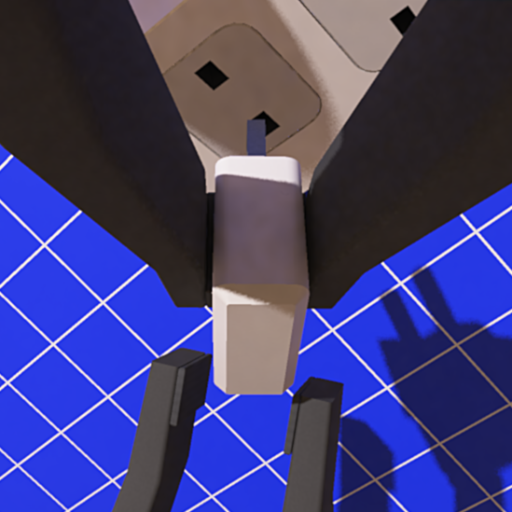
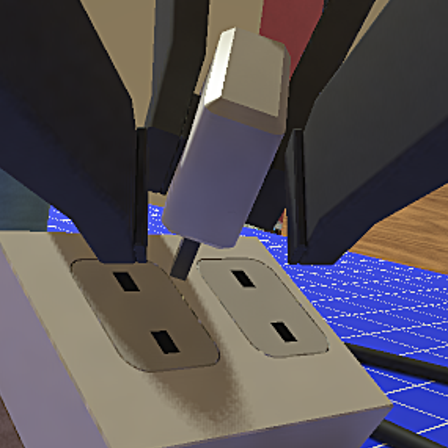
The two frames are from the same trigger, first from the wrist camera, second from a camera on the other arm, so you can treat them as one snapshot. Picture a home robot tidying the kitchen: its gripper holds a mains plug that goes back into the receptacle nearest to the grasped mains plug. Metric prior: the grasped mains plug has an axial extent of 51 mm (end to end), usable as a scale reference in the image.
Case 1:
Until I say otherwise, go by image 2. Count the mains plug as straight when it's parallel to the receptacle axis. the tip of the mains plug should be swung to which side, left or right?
left
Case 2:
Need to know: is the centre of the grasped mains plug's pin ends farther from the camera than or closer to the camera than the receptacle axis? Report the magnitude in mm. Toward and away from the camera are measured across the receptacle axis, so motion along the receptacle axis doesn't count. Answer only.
0 mm
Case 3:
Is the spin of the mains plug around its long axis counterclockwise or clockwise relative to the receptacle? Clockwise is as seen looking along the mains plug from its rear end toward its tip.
Clockwise
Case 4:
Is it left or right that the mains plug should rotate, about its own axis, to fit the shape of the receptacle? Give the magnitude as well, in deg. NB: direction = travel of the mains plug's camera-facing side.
39° right
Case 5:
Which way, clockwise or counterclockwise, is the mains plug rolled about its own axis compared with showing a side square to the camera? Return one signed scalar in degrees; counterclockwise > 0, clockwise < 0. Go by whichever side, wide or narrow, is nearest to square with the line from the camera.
+5
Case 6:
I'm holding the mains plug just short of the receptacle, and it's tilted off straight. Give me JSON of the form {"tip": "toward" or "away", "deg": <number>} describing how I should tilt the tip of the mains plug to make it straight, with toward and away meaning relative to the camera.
{"tip": "toward", "deg": 7}
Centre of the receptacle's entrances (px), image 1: (239, 100)
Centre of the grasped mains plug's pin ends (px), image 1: (253, 161)
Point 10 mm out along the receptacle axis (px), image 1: (245, 125)
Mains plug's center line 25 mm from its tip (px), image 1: (255, 246)
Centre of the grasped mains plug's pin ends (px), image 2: (184, 244)
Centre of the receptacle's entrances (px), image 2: (145, 310)
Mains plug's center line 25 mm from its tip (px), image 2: (216, 164)
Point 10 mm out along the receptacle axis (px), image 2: (161, 282)
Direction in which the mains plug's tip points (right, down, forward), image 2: [-0.30, 0.79, 0.53]
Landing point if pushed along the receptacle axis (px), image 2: (144, 311)
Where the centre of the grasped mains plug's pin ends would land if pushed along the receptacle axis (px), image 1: (238, 101)
